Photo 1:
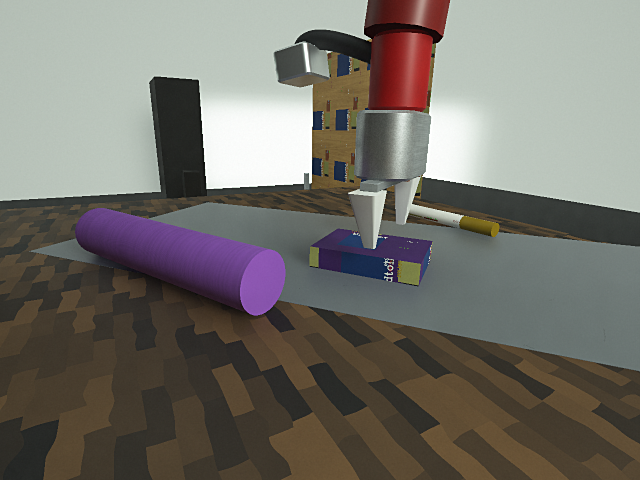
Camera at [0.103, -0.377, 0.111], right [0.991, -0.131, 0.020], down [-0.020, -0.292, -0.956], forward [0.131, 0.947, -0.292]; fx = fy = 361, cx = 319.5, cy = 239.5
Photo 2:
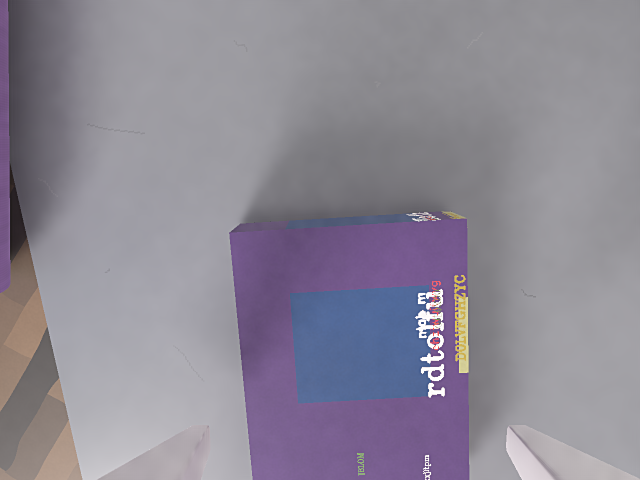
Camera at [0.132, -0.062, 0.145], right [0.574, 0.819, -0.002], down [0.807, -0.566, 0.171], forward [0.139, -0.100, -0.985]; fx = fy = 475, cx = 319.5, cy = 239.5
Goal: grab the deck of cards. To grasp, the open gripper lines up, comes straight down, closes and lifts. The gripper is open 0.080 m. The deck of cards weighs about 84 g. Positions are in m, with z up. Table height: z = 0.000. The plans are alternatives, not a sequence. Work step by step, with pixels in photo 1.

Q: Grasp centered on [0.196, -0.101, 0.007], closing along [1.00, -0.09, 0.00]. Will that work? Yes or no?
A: Open fingertips: [336, 259] and [430, 259]
Their height above the table: 0.007 m
Way in: a finger hits the deck of cards at [336, 246].
Answer: No

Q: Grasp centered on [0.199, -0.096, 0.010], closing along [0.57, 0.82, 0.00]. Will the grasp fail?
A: Open fingertips: [369, 269] and [398, 242]
Their height above the table: 0.010 m
Way in: clear.
The fingers overlap it by 0.008 m from their tips.
Width at the pads: 0.064 m
Once gripped, the pads press on it head-on.
Weight: about 84 g
Center of mass: [372, 253], 0.011 m horizontally from the middle of where it's gripped
The pads can hold that.
Answer: No

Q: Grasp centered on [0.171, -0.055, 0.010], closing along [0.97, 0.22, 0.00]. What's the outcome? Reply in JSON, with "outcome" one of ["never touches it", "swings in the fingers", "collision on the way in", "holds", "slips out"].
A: Open fingertips: [304, 244] and [381, 237]
Their height above the table: 0.010 m
Way in: clear.
The fingers overlap it by 0.008 m from their tips.
They meet a corner or a slope.
That's too steep for friction to hold.
Answer: {"outcome": "slips out"}

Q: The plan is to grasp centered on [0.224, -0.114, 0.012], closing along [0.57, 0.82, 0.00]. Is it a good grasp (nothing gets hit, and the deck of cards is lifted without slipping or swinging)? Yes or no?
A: Open fingertips: [410, 275] and [431, 246]
Their height above the table: 0.012 m
Way in: clear.
The fingers overlap it by 0.006 m from their tips.
Width at the pads: 0.064 m
Once gripped, the pads press on it head-on.
Weight: about 84 g
Center of mass: [372, 253], 0.043 m horizontally from the middle of where it's gripped
The pads can hold that.
Answer: Yes

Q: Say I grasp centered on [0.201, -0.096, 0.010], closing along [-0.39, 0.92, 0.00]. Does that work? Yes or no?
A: Open fingertips: [360, 242] and [422, 269]
Their height above the table: 0.010 m
Way in: a finger hits the deck of cards at [362, 233].
Answer: No

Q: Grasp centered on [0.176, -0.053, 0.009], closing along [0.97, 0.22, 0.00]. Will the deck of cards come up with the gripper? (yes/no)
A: Open fingertips: [309, 245] and [385, 238]
Their height above the table: 0.009 m
Way in: clear.
The fingers overlap it by 0.009 m from their tips.
They meet a corner or a slope.
That's too steep for friction to hold.
Answer: no
